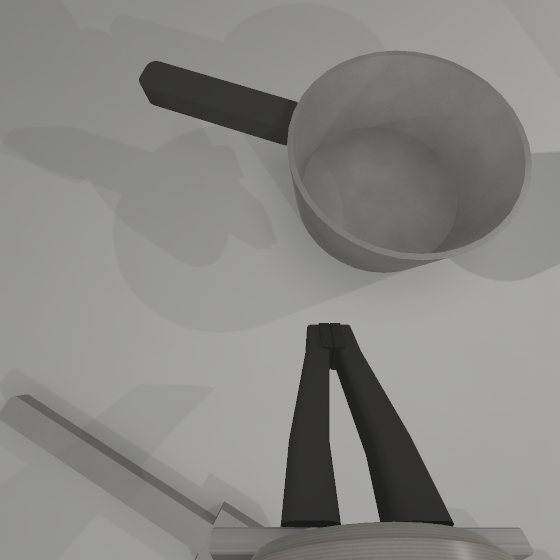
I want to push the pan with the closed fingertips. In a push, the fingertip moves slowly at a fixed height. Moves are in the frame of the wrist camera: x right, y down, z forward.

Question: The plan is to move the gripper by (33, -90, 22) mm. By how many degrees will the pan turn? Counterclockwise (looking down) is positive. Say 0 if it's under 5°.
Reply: 0

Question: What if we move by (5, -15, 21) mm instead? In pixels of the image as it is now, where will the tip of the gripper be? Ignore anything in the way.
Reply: (330, 302)

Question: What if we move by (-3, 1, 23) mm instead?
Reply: (317, 329)

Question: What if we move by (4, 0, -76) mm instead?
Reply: (389, 387)

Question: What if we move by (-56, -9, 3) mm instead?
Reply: (225, 317)

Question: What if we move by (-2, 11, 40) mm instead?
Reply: (314, 339)

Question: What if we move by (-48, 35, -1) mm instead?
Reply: (238, 400)
